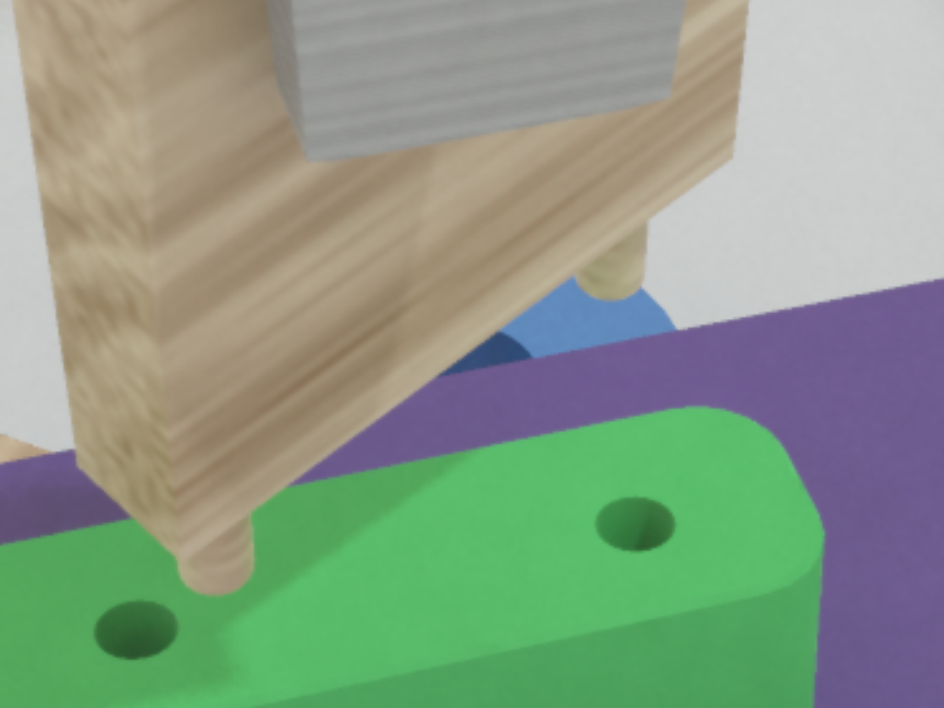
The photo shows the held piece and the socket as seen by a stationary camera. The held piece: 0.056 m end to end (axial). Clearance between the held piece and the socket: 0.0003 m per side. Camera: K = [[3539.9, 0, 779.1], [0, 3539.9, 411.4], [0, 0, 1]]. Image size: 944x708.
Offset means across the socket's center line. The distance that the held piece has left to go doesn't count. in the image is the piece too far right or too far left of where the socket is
too far right

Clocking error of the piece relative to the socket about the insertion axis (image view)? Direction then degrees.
CCW 27.1 deg

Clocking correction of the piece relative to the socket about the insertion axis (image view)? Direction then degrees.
CW 27.1 deg

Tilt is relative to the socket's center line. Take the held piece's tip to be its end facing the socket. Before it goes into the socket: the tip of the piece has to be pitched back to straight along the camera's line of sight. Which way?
Toward the lens

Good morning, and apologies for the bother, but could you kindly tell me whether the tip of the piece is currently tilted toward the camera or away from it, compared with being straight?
Away

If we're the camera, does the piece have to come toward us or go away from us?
toward us
